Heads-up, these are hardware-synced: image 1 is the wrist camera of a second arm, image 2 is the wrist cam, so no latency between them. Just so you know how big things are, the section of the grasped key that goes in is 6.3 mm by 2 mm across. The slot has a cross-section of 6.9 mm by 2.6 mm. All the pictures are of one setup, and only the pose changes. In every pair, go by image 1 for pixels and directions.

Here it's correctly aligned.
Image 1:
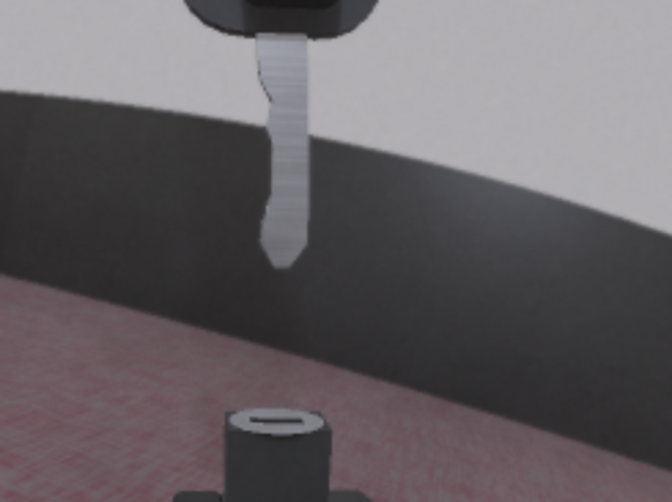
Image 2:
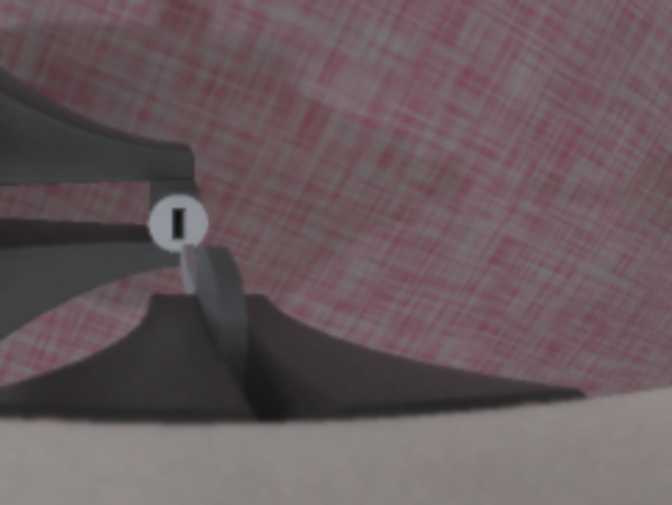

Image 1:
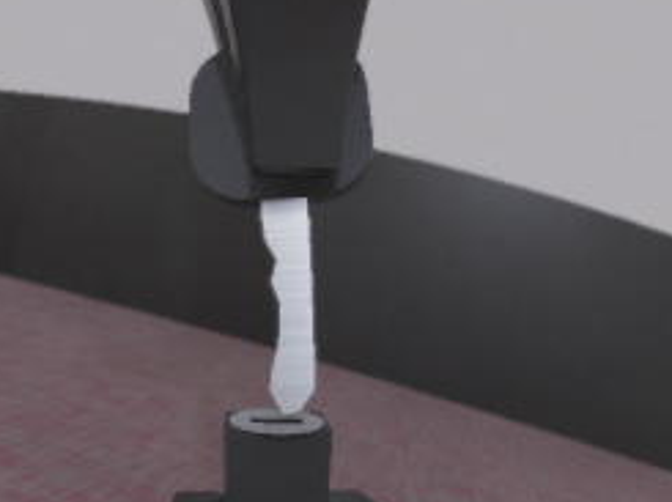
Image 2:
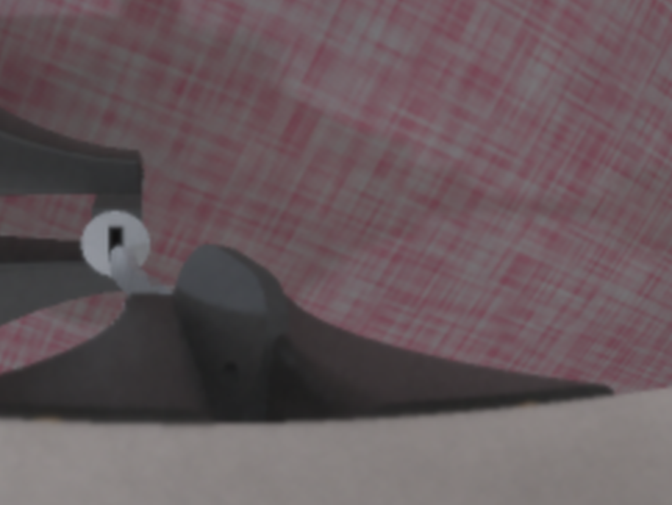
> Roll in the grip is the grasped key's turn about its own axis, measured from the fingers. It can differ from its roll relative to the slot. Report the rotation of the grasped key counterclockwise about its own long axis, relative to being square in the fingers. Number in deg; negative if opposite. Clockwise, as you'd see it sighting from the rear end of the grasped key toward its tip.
-13

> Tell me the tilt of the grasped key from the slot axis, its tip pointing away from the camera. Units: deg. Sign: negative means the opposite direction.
-20

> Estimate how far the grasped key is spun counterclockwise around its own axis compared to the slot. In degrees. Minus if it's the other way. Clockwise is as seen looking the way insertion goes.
-13

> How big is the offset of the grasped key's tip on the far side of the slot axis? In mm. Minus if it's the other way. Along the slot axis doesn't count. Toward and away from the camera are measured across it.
0.3

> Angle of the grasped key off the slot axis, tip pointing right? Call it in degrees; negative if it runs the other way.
3
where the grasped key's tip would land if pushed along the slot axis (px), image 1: (291, 420)

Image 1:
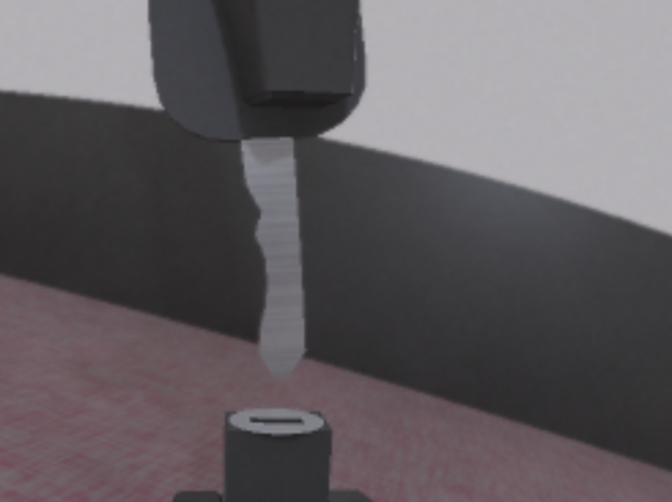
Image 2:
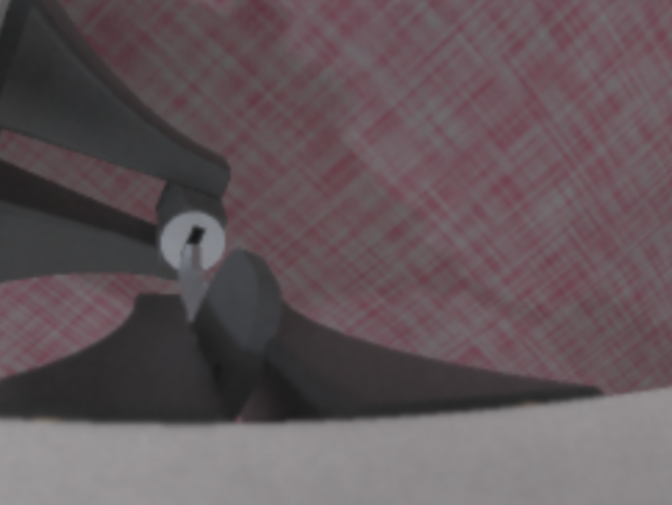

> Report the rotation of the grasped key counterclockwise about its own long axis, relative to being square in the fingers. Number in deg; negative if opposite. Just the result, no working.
-21

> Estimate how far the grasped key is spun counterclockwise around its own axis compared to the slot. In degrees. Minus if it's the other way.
0

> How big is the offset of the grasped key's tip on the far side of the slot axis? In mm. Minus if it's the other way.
-1.3

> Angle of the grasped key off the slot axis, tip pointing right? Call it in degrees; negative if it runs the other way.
4
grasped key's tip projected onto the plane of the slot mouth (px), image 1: (278, 423)

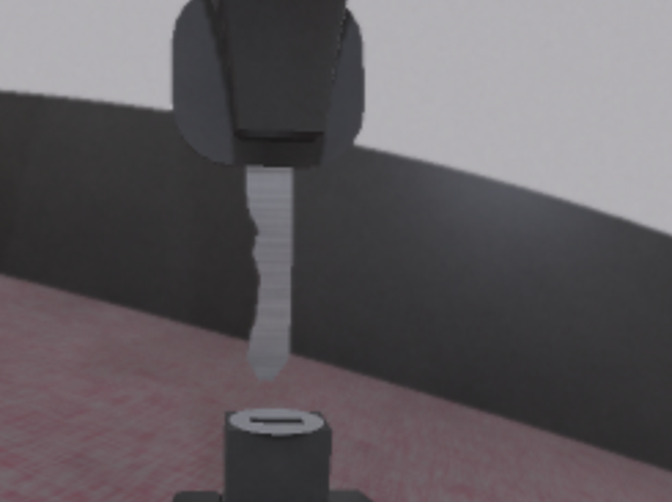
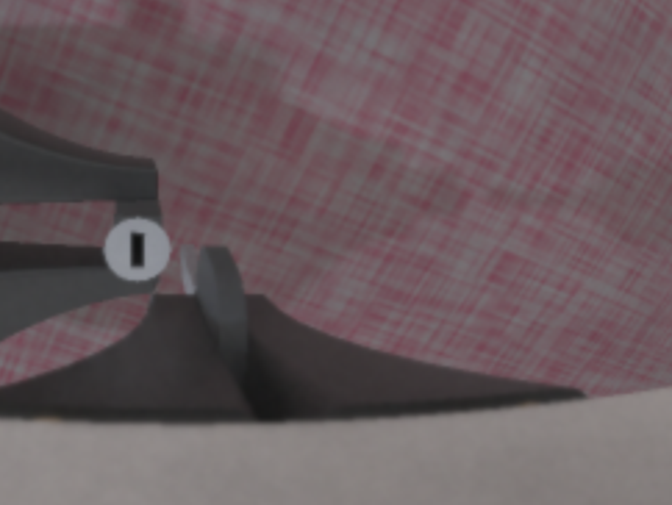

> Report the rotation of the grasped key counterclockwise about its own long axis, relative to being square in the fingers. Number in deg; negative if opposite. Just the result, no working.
0

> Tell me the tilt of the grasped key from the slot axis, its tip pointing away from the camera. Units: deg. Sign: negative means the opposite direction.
0

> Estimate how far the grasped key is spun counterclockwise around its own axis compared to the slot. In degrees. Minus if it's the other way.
0

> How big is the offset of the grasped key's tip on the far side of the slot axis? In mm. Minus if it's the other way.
8.7

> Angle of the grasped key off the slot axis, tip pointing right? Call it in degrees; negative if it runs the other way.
0
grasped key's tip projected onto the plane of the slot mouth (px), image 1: (264, 403)

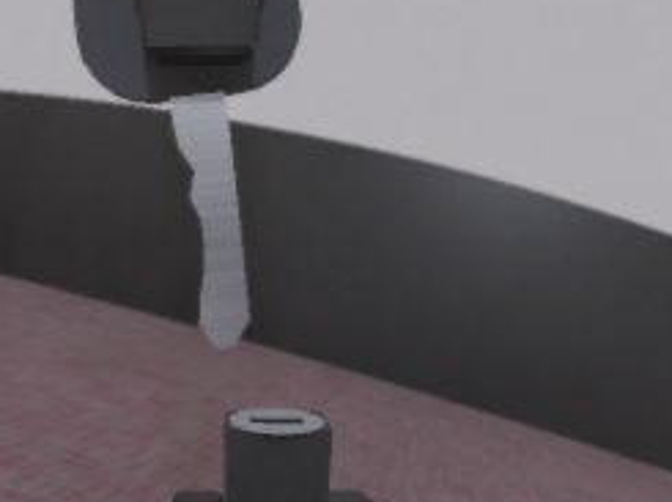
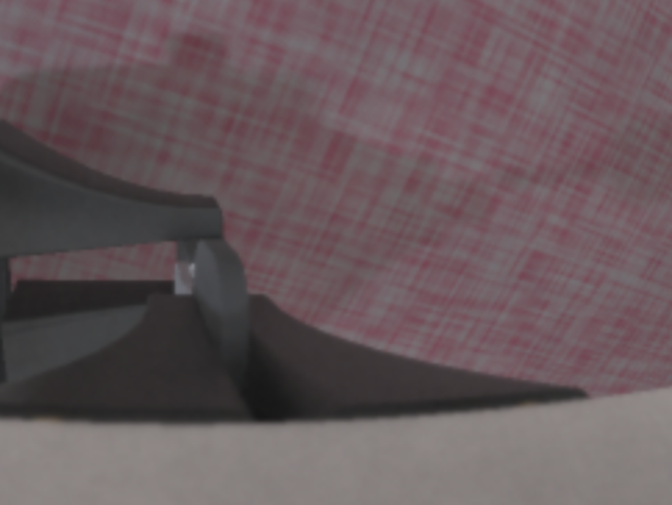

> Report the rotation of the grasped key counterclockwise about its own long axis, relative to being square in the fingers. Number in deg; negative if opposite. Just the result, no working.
0

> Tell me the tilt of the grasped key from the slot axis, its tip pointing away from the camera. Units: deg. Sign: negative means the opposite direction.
-1

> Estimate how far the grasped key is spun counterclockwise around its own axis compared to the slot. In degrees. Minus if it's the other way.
-3

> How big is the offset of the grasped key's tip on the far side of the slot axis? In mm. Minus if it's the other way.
-7.5

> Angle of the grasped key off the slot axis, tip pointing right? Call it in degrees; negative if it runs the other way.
7
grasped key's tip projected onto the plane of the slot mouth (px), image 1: (223, 436)

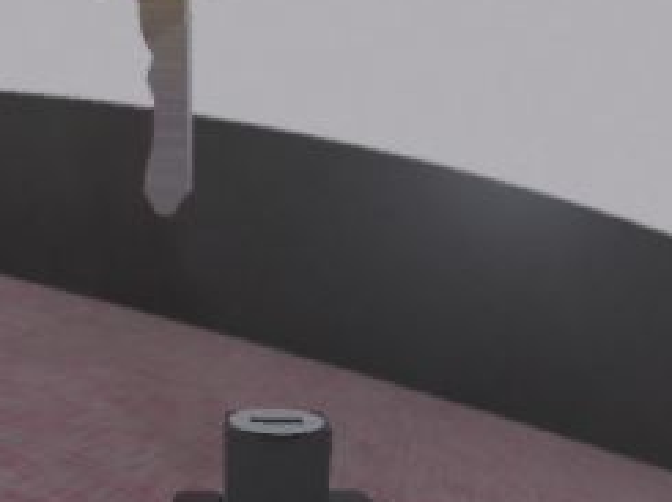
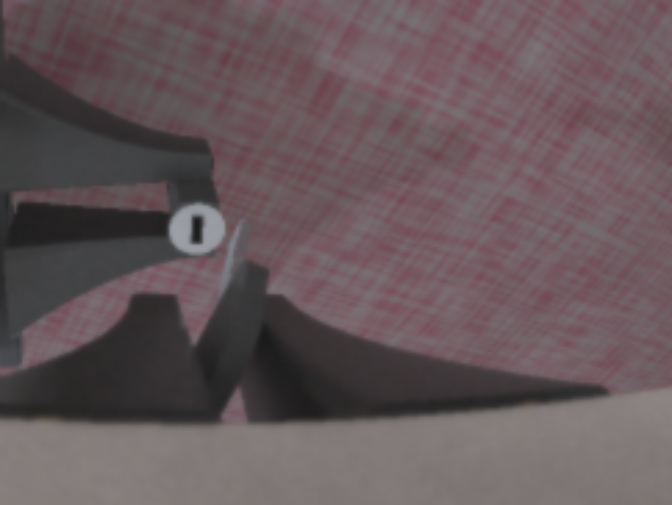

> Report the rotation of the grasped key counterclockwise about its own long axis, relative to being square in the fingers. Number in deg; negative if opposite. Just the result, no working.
-19

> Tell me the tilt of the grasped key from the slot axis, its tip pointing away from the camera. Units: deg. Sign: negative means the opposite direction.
14

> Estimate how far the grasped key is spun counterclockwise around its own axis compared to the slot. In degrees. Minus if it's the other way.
-19

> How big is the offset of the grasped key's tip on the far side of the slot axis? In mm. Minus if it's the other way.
4.5

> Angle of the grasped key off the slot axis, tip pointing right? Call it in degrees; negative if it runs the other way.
0
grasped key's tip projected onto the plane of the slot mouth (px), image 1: (166, 410)
